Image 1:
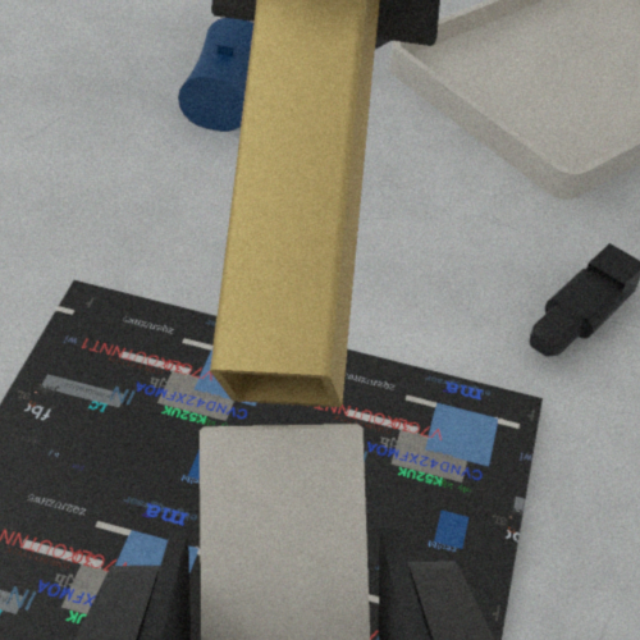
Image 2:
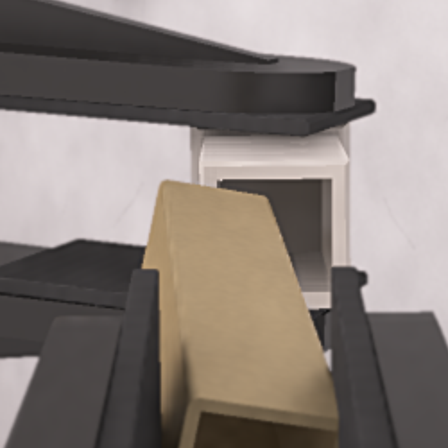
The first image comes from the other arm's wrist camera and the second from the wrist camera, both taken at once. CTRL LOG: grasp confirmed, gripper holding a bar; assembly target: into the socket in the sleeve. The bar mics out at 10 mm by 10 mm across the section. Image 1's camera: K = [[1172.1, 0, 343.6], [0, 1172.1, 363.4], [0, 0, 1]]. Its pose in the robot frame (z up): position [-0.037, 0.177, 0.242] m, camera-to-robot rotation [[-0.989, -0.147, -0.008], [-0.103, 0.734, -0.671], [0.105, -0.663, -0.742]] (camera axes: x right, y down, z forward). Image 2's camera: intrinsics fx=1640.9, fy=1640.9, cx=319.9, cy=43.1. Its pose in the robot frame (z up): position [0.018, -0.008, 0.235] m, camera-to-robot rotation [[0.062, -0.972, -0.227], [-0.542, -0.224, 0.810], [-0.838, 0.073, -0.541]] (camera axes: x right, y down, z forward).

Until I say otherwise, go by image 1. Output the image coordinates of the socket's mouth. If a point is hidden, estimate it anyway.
(278, 435)

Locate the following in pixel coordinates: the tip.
(278, 389)

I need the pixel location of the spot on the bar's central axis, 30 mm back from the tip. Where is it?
(312, 76)

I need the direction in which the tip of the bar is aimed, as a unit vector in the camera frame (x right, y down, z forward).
[-0.09, 0.95, -0.29]

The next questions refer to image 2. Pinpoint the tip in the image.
(204, 241)

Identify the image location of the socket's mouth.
(274, 236)

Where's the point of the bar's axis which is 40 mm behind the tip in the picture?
(242, 425)

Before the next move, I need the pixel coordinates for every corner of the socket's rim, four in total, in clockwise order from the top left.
(217, 179), (332, 178), (332, 292), (217, 293)

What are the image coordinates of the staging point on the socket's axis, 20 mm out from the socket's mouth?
(279, 279)

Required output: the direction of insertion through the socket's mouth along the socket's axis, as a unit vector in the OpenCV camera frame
[-0.05, -0.06, 1.00]

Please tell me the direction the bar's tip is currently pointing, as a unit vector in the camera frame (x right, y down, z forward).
[-0.13, -0.18, 0.97]

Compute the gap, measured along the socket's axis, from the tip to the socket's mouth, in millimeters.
3.1 mm

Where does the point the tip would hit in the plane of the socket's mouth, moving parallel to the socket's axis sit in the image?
(205, 234)

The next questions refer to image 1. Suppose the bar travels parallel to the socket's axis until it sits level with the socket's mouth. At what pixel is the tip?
(279, 425)

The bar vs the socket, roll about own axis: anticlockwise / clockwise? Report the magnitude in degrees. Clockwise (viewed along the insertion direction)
clockwise, 12°

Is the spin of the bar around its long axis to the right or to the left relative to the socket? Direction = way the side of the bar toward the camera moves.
left

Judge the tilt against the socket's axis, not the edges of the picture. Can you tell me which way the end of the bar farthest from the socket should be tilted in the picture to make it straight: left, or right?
Left

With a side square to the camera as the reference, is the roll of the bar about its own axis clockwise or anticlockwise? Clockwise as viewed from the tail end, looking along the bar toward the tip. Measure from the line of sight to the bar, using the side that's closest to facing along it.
clockwise

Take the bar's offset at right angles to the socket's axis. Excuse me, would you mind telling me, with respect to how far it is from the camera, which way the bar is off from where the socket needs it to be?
Too near the camera

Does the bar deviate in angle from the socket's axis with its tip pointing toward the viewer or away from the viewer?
toward

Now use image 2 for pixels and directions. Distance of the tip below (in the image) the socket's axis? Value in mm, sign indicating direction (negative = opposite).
-0.2
